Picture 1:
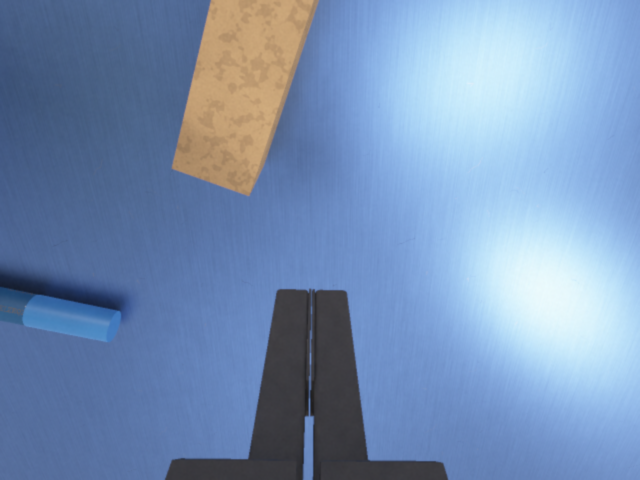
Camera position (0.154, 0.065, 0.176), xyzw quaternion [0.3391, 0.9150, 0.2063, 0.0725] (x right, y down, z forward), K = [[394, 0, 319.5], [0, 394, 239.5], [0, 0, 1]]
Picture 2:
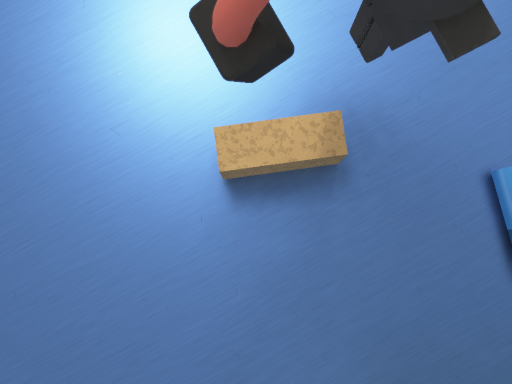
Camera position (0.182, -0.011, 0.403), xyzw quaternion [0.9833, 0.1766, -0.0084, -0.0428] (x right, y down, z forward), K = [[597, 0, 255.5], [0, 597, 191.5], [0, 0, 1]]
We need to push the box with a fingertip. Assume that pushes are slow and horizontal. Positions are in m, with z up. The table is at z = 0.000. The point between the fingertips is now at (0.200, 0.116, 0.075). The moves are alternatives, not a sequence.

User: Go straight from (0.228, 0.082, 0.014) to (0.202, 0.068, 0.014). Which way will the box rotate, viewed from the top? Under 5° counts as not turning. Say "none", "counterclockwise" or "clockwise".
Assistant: none

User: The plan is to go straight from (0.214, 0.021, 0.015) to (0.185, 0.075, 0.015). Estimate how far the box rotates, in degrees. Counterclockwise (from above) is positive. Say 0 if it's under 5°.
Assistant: 47

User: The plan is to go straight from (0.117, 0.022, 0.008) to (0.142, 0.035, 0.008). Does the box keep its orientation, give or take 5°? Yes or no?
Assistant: Yes

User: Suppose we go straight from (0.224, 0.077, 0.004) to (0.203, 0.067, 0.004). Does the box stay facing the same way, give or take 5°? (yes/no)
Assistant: yes

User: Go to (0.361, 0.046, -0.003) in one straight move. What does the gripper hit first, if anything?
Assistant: The marker

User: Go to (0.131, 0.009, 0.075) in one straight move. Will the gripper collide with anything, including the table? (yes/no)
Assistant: no

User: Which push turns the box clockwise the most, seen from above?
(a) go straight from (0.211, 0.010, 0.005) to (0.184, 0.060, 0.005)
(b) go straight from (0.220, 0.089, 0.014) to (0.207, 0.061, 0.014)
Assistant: (b)

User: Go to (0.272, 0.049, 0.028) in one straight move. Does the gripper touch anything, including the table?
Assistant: No
